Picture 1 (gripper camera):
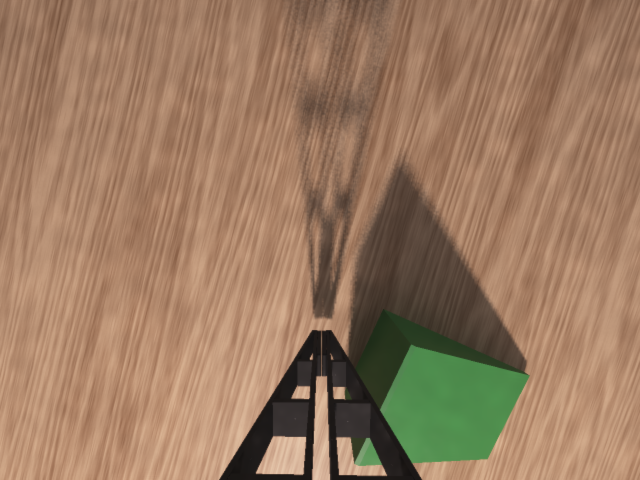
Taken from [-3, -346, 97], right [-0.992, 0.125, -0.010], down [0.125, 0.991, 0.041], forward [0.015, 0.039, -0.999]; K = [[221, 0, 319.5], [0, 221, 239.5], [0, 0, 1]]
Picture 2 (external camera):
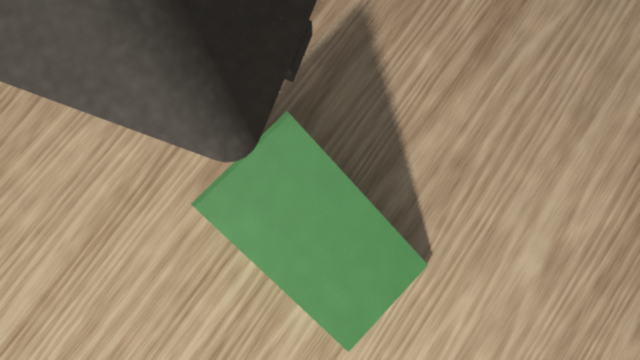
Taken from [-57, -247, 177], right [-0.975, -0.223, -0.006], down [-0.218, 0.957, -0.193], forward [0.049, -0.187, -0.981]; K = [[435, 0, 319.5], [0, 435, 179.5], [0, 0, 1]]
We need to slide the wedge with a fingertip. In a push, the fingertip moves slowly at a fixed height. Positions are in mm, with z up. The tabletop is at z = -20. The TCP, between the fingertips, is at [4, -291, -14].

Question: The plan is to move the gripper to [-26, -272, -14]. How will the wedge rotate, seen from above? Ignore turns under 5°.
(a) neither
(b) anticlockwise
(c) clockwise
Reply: a

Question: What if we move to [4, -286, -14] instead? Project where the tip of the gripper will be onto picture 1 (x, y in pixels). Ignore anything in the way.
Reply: [322, 349]
